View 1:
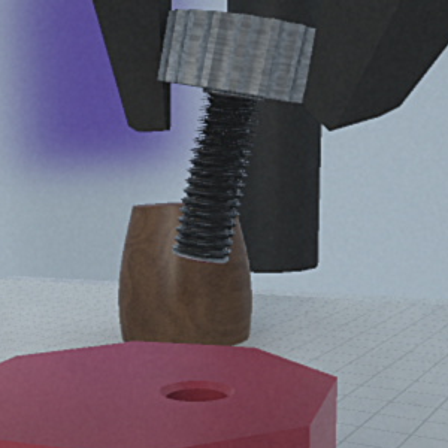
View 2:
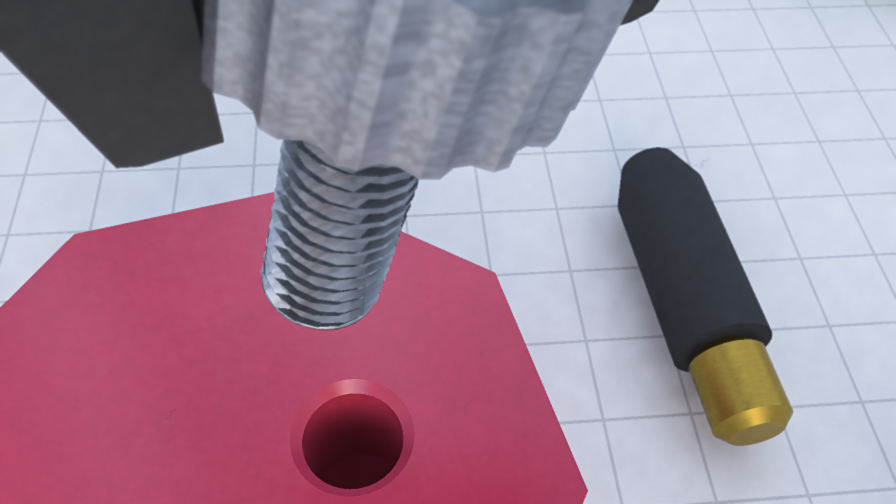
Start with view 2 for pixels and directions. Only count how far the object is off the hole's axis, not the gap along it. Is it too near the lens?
No

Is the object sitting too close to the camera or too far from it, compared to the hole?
Too far

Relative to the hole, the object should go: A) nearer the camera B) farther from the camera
A

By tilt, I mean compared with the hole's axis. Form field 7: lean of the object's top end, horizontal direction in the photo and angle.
Right, 13.4°

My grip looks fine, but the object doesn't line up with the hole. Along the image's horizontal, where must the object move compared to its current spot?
To the right of it.

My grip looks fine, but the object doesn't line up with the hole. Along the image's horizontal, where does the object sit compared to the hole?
To the left of it.
